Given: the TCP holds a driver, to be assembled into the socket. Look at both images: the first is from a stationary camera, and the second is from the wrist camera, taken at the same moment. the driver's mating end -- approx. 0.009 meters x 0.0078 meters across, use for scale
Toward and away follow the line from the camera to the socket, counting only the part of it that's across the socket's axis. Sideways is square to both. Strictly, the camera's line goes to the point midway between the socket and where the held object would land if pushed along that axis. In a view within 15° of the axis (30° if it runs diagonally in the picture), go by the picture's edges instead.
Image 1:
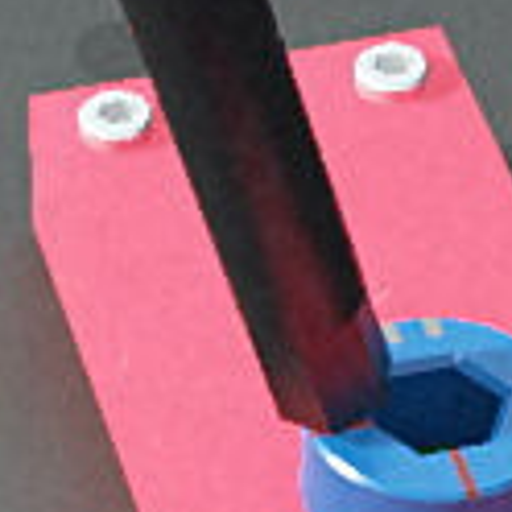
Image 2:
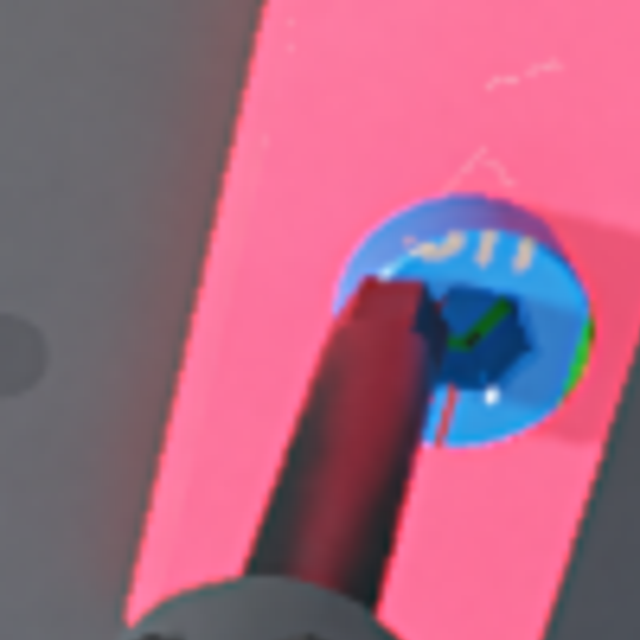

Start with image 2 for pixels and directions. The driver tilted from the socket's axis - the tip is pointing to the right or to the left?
Right

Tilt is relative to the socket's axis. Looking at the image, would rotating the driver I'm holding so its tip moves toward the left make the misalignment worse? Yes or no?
No

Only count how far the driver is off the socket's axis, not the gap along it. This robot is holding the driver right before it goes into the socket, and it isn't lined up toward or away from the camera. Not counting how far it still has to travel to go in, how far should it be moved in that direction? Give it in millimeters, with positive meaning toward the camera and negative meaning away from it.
-5.0 mm

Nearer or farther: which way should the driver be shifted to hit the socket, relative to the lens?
Farther

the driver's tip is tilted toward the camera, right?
no

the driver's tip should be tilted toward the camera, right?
yes

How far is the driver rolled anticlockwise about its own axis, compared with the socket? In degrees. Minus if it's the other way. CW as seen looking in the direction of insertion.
+10

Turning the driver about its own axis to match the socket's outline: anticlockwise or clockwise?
Clockwise

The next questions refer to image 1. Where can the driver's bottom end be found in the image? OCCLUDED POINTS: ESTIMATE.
[337, 393]

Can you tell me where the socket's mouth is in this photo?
[437, 403]

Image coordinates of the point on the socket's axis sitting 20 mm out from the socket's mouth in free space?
[449, 183]

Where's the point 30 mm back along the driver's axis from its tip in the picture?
[227, 90]

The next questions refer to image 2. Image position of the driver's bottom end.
[391, 322]

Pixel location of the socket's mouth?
[471, 345]

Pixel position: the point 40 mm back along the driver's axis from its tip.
[317, 566]

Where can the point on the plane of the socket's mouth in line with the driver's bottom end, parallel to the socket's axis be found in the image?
[389, 315]

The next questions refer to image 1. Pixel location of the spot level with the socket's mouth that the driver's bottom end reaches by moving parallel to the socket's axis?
[337, 406]
